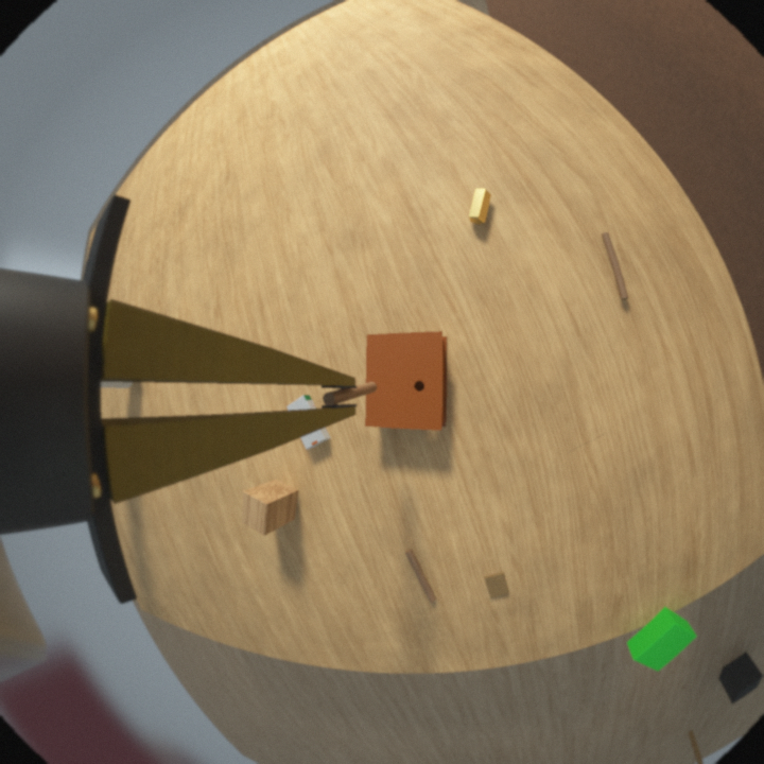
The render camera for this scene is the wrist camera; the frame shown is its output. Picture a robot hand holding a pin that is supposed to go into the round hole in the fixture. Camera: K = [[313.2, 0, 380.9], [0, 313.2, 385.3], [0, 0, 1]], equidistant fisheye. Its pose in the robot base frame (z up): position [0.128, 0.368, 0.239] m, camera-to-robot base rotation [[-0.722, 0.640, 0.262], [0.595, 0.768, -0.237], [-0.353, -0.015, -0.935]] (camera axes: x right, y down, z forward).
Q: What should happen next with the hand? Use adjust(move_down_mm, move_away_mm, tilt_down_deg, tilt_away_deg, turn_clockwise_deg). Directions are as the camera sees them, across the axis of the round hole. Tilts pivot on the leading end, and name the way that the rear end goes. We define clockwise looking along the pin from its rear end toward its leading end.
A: adjust(-2.2, -24.2, -6, 0, 0)

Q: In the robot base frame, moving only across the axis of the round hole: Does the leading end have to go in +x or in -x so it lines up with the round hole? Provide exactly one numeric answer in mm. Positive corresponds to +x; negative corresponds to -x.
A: -19.5

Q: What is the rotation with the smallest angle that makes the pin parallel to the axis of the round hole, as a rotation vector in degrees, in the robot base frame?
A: [5, -4, 0]

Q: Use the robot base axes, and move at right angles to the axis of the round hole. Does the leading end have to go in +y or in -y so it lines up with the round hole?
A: +y

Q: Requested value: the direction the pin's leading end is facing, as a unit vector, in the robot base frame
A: [-0.07, -0.09, -0.99]

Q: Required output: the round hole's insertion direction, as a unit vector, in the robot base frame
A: [0.00, 0.00, -1.00]

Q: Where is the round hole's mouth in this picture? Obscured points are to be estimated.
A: (419, 386)

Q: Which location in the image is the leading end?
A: (372, 387)

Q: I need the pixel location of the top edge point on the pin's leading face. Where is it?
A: (372, 382)

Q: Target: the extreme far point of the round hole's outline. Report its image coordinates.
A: (414, 385)

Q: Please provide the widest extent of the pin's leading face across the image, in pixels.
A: 11

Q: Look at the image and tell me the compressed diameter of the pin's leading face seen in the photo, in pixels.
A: 10

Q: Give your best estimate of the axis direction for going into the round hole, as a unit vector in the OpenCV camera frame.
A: [0.35, 0.02, 0.94]

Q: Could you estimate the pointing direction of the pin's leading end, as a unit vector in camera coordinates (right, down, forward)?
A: [0.35, -0.10, 0.93]

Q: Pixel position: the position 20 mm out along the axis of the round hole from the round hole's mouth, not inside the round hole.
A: (411, 385)

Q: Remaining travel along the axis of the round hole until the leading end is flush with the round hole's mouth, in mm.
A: Can't tell exactly from nearly end-on: probably 19 to 43 mm. A side view would settle it.

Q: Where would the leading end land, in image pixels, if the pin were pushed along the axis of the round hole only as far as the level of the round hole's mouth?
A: (386, 387)

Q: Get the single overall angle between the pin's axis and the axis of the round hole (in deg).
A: 6
